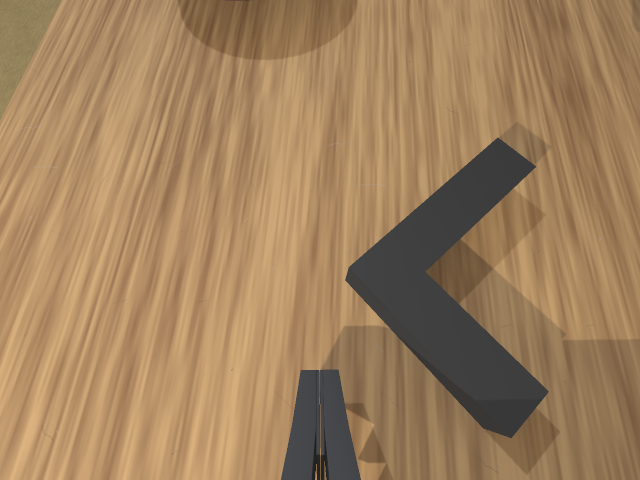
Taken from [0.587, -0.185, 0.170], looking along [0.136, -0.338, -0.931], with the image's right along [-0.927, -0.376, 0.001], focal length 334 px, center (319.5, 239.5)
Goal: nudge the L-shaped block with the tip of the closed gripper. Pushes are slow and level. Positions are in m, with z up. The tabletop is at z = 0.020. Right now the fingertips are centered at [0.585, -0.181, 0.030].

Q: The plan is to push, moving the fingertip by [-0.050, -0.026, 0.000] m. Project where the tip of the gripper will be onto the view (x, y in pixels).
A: [462, 369]

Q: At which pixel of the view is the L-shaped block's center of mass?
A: [444, 267]

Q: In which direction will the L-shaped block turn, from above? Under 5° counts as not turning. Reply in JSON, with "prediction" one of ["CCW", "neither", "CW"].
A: {"prediction": "CCW"}
